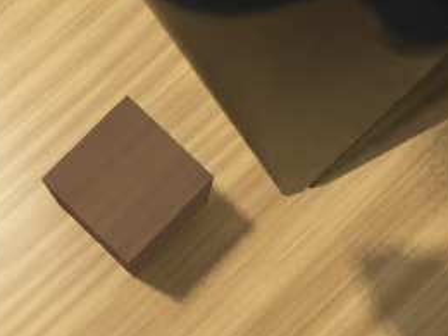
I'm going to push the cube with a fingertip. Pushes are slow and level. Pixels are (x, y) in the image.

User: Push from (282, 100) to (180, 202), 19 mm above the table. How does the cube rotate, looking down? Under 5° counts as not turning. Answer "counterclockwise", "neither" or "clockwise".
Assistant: clockwise
